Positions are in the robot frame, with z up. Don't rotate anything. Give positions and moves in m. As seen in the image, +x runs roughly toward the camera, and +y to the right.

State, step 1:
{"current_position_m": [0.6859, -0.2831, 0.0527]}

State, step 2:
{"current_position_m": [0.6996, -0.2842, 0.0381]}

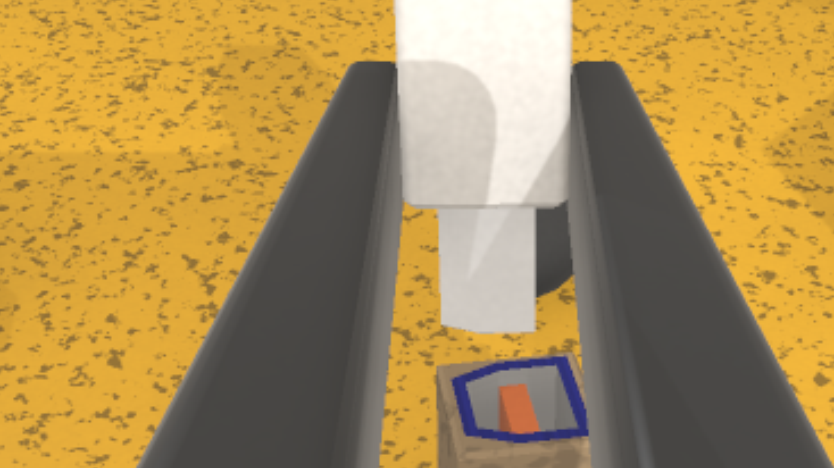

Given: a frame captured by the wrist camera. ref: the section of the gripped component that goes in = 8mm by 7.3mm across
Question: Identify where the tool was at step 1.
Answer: [0.6859, -0.2831, 0.0527]
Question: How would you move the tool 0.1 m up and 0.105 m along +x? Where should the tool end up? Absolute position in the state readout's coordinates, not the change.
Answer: [0.8046, -0.2842, 0.1381]
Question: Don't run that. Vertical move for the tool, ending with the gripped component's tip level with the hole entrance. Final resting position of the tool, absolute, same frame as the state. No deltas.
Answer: [0.6996, -0.2842, 0.0314]
